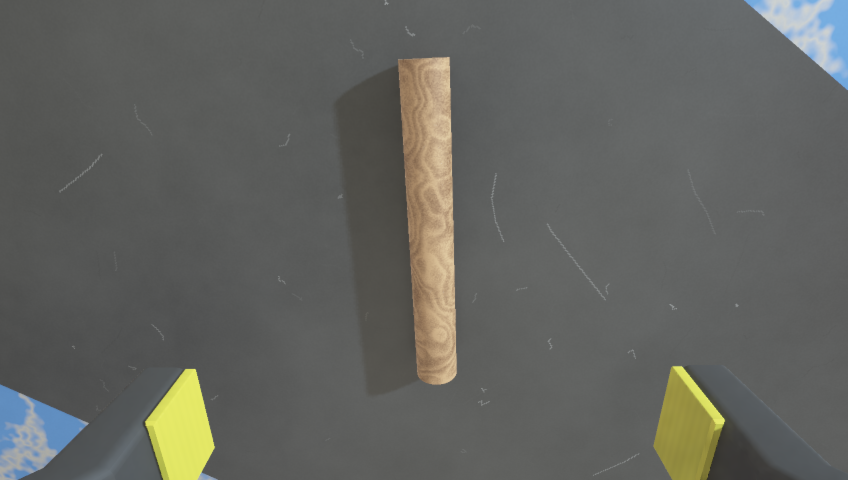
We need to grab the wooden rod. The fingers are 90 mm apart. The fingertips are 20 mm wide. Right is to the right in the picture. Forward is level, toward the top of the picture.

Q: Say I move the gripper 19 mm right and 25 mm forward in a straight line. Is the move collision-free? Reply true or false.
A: true
